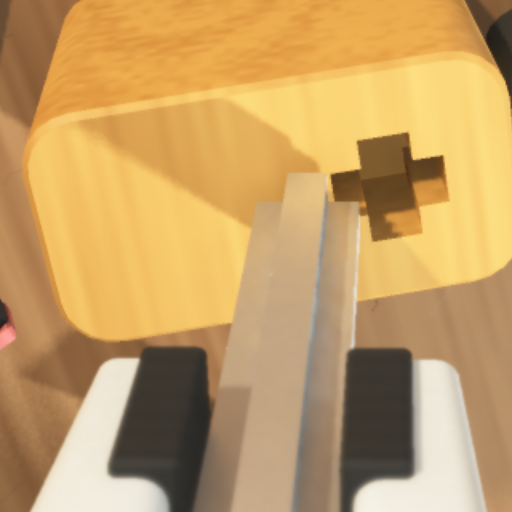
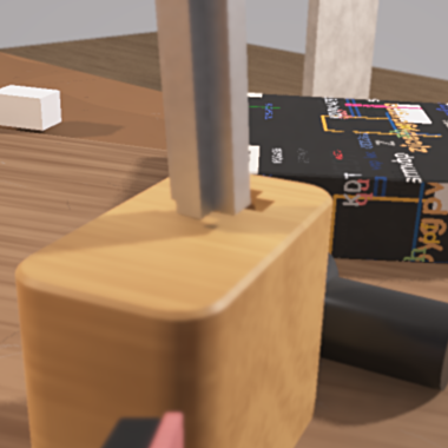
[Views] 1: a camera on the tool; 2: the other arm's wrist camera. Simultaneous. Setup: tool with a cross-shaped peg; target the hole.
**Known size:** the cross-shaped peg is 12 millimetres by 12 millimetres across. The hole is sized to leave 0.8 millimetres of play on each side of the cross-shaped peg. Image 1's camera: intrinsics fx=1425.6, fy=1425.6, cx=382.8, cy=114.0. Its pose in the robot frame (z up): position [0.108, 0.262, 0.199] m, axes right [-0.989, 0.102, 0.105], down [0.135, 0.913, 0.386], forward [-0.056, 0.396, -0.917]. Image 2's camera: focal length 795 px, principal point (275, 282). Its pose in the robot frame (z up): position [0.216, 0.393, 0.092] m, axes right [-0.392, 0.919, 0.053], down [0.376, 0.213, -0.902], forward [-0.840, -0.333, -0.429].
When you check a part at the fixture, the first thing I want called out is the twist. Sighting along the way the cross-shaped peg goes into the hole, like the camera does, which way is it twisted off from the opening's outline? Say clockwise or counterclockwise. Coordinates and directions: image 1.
clockwise
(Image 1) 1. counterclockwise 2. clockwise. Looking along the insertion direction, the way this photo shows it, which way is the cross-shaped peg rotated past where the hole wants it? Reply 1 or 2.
2
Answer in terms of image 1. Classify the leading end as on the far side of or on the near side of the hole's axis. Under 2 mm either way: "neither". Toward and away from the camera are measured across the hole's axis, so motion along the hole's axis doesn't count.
neither
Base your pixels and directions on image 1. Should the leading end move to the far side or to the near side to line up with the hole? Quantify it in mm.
0.5 mm to the near side
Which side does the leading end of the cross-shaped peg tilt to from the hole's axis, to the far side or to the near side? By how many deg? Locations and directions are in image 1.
1 deg to the far side
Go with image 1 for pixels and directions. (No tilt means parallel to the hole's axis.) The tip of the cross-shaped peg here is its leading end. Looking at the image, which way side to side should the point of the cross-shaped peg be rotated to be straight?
Left
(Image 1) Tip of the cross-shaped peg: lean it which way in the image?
Left
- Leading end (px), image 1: (308, 217)
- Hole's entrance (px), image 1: (390, 187)
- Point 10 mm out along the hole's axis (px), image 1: (399, 226)
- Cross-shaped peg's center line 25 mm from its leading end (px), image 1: (294, 327)
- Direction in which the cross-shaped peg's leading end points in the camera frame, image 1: [0.01, -0.38, 0.92]
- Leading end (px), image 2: (210, 204)
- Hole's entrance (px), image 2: (231, 199)
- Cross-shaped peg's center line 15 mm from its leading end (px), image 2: (205, 113)
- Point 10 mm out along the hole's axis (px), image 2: (233, 142)
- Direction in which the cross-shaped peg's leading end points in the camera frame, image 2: [0.01, 0.86, 0.52]
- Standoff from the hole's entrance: 2.5 mm
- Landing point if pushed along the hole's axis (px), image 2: (210, 219)
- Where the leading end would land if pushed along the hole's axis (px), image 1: (307, 207)
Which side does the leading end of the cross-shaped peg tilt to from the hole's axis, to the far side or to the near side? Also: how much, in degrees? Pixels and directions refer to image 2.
5 deg to the far side
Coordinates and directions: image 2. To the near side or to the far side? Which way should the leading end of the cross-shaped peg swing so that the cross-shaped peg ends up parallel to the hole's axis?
Near side
